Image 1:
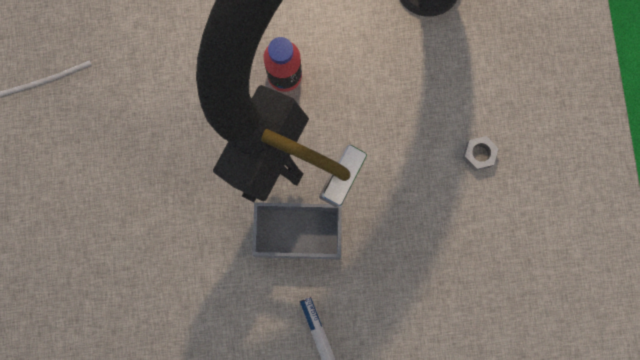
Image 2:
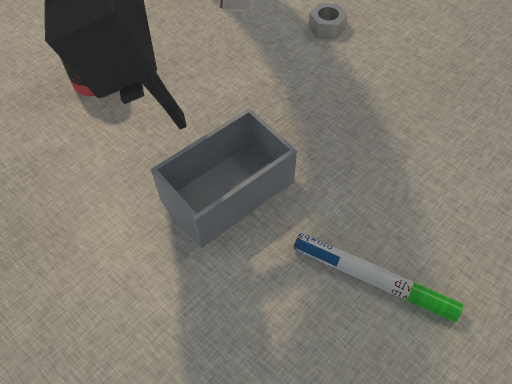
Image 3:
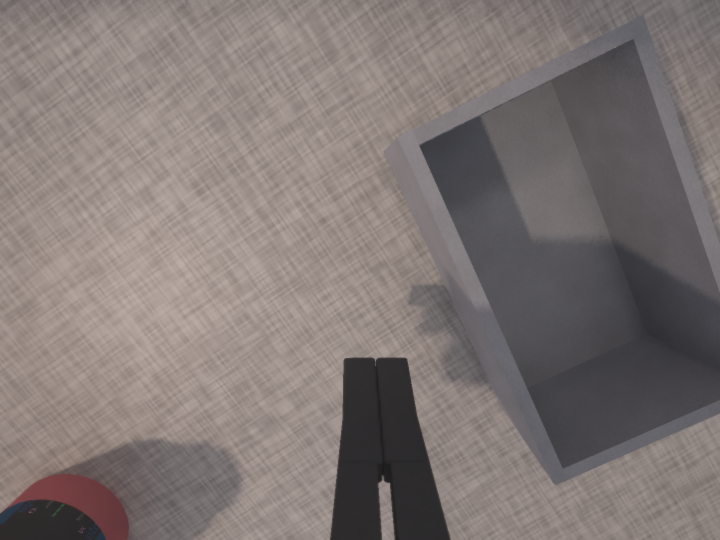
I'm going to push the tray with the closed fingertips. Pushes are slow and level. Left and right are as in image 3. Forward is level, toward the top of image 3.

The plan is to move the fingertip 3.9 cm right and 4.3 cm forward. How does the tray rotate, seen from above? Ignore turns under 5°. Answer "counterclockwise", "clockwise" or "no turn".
clockwise

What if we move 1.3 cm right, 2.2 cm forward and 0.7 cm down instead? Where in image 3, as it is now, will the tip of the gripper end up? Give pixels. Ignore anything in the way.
(418, 288)
